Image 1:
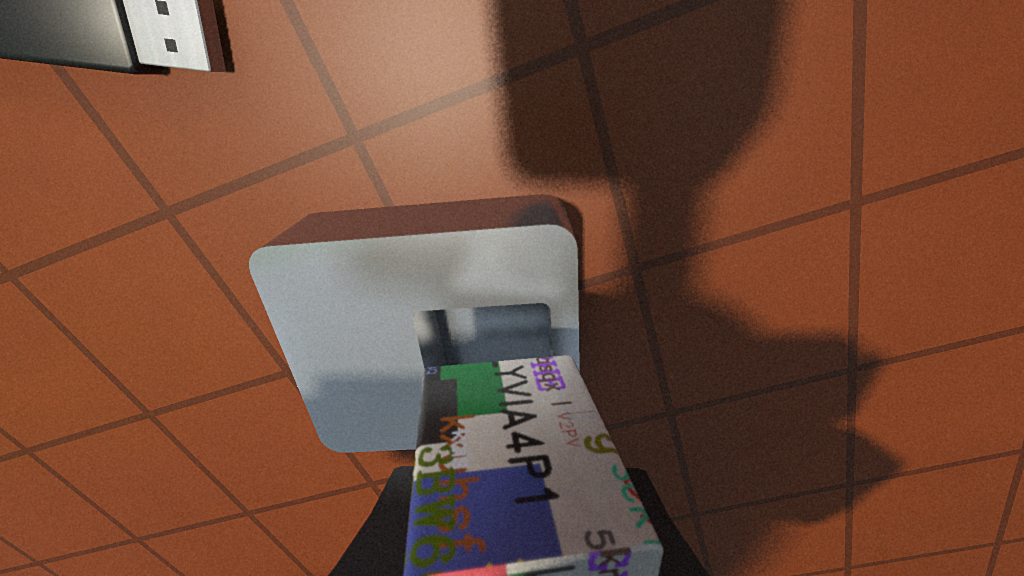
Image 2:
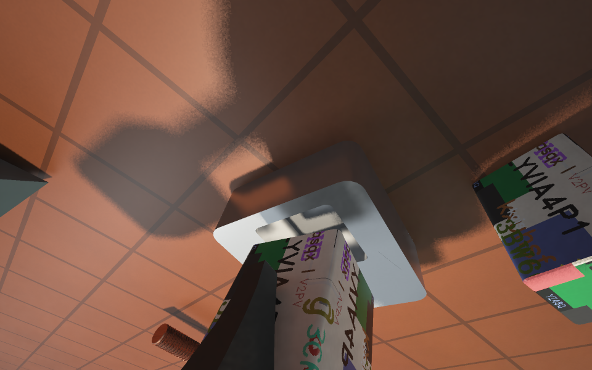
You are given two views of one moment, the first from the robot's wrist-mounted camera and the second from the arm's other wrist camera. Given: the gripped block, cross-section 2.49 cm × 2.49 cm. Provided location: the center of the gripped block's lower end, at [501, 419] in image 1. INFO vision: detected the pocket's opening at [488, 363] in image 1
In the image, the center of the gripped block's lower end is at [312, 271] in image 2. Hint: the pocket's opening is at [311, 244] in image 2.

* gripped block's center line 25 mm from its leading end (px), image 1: [523, 561]
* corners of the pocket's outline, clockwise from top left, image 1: [411, 311], [550, 302], [555, 408], [435, 414]
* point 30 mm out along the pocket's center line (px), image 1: [473, 501]
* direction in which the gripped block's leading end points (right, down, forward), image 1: [-0.13, -0.41, 0.90]
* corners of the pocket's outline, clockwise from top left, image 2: [253, 229], [329, 202], [369, 259], [298, 276]
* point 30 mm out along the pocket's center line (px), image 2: [299, 352]
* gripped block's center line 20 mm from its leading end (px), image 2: [292, 348]
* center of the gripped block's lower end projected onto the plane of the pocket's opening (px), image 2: [316, 236]
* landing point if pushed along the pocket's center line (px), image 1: [503, 375]
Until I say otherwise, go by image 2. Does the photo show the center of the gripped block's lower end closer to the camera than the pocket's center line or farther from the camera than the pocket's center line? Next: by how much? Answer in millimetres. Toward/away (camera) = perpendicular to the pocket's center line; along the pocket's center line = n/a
closer, 4.1 mm
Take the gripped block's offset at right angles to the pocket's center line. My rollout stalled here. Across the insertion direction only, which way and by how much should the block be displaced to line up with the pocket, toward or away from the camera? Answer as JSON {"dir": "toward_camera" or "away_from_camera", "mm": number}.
{"dir": "away_from_camera", "mm": 4.1}
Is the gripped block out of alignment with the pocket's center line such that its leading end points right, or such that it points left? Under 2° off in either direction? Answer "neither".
right
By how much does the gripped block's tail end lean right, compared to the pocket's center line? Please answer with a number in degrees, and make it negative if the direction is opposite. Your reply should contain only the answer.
-7.1
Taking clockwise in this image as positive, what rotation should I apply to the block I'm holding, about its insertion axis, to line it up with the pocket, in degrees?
-4.6°
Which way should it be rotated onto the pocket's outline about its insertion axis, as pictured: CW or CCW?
CCW
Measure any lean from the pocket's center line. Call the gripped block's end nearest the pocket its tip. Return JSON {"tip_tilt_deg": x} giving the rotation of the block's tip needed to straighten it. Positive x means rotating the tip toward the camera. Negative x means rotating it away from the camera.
{"tip_tilt_deg": 6.0}
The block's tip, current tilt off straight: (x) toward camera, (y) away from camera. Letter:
y
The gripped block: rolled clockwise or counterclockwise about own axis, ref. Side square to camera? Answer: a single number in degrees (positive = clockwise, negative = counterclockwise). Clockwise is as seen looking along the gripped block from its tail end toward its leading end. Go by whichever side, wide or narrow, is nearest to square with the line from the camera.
-34.4
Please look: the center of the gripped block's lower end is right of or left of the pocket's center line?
right
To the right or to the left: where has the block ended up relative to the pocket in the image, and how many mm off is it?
To the right, 1.1 mm
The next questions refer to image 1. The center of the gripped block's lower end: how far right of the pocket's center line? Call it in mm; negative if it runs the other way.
3.3
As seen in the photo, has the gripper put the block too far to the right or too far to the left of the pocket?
It has put it too far to the right.
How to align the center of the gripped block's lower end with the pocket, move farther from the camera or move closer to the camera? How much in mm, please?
closer, 2.7 mm
